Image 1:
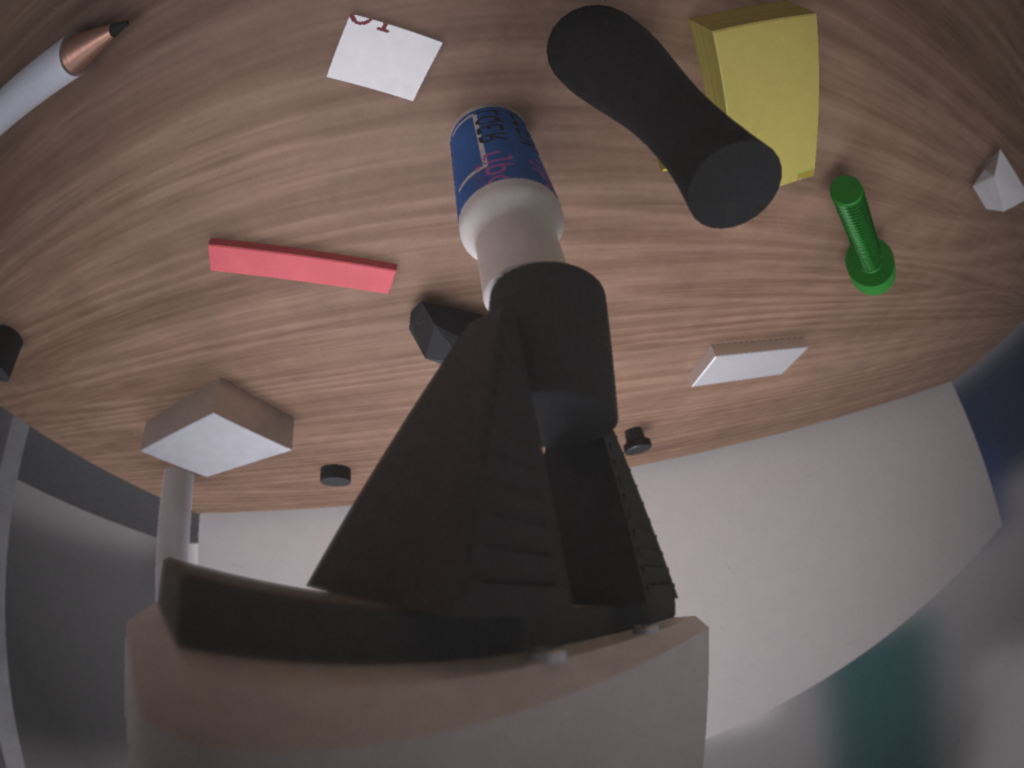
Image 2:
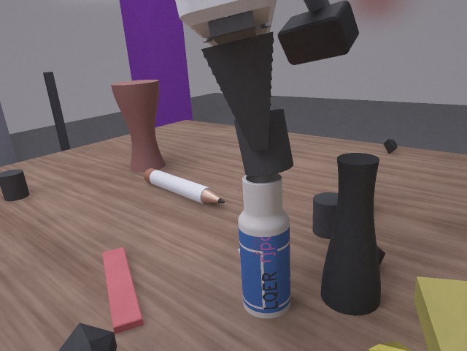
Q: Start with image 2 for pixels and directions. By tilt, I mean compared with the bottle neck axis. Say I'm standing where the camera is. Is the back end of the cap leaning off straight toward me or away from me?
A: Away

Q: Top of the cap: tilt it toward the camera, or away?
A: Toward

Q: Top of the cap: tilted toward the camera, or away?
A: Away

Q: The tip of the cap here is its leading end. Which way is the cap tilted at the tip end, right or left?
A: Right

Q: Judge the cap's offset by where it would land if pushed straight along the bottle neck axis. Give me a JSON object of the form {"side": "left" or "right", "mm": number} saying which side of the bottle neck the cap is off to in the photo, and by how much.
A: {"side": "right", "mm": 4.1}
